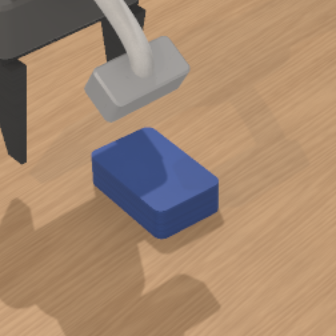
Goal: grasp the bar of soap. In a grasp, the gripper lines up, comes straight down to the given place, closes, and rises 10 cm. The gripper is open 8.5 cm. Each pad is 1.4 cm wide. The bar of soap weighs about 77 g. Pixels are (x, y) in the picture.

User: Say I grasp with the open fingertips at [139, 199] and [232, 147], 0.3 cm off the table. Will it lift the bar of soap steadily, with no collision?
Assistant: No.
